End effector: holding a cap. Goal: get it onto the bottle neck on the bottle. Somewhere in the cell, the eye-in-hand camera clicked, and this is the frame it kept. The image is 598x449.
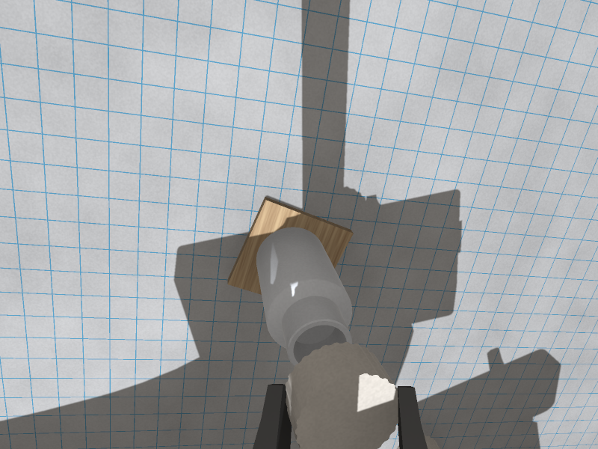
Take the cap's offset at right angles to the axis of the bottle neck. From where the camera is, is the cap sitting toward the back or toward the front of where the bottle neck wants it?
front
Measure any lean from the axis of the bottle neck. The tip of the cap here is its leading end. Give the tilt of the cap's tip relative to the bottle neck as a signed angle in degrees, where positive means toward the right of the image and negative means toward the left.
-5°
